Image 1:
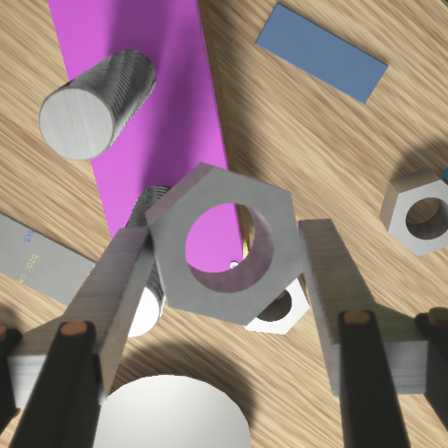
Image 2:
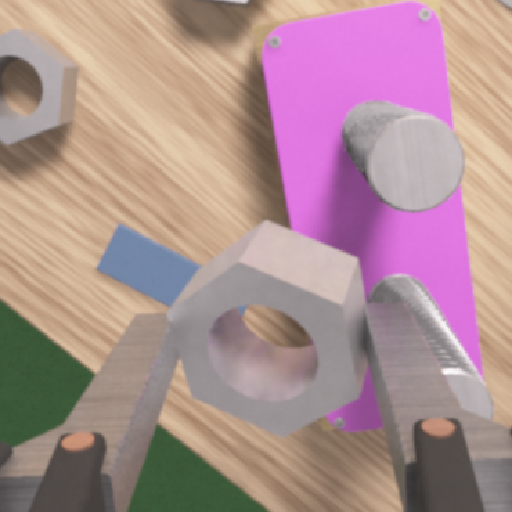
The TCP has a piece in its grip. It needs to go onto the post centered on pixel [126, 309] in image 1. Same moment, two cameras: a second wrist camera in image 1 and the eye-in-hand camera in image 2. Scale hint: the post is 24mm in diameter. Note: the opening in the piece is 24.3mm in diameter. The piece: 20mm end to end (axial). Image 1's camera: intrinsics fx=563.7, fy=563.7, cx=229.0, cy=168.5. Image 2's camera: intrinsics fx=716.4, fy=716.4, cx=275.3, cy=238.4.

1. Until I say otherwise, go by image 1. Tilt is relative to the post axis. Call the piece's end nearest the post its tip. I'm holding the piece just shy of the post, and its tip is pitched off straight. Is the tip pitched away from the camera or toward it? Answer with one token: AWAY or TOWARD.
AWAY
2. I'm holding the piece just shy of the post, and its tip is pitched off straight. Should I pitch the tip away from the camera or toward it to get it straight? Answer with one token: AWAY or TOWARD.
TOWARD
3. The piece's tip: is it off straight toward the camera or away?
Away, by 16°.
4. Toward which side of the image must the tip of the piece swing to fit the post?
Right
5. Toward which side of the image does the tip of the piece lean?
Left
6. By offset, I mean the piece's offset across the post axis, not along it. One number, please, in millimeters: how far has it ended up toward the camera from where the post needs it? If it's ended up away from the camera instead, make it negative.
+38.5 mm
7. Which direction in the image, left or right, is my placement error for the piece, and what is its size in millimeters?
Right, 21.9 mm
